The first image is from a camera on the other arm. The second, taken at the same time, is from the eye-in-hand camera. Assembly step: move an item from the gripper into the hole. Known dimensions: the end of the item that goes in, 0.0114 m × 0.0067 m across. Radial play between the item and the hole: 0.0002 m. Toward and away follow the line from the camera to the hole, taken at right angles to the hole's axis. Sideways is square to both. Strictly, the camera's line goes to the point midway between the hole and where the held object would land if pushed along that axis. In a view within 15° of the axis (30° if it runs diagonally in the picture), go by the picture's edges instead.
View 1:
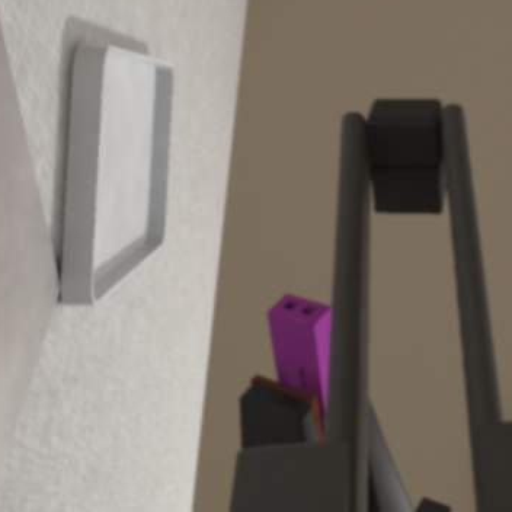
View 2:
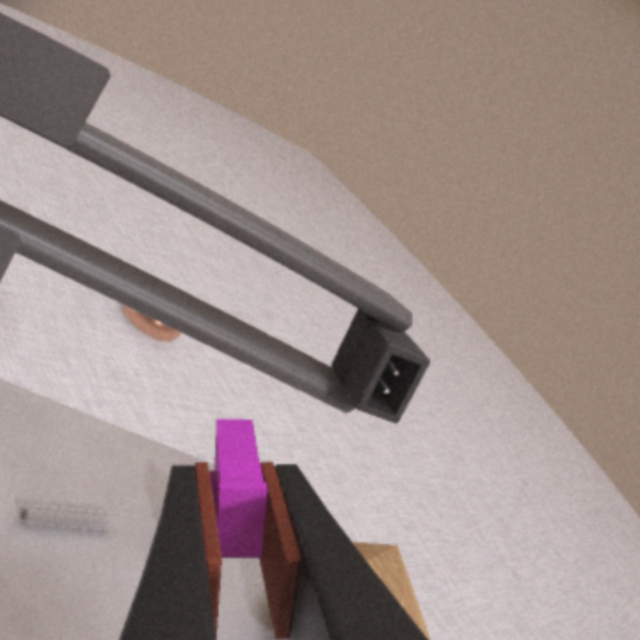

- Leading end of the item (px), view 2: (233, 445)
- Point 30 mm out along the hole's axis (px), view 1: (419, 303)
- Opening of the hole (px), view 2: (393, 385)

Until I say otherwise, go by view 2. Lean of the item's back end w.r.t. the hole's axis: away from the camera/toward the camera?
Toward

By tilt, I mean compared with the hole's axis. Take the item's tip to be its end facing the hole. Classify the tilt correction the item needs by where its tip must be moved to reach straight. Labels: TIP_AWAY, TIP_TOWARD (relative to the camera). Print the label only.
TIP_TOWARD
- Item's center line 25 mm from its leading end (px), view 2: (240, 518)
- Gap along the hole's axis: 7.7 mm
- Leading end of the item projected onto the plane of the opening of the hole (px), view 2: (229, 427)
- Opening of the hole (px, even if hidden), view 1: (411, 201)
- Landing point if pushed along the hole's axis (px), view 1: (294, 278)

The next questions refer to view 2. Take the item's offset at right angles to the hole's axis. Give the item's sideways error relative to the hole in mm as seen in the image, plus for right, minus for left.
-32.9 mm

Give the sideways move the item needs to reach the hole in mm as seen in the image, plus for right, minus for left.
+32.9 mm
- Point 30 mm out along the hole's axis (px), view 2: (445, 459)
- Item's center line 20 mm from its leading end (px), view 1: (309, 382)
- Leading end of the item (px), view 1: (299, 308)

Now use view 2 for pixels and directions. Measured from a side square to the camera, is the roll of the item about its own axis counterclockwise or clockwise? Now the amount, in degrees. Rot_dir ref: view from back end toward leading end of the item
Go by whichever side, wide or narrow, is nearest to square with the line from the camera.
Clockwise, 8°

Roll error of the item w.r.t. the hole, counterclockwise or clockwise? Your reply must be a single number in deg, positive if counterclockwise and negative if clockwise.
21

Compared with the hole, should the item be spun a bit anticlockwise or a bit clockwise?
clockwise
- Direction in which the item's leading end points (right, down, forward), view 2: [0.05, -0.35, 0.93]

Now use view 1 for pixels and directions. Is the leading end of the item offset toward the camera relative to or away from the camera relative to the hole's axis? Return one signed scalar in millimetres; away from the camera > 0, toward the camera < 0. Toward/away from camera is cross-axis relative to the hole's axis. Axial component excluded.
-21.5

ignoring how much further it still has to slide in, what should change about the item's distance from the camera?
make it farther

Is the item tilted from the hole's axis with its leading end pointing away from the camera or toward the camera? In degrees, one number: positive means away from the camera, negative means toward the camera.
3

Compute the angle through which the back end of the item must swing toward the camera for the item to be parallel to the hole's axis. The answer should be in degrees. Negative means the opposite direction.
-3
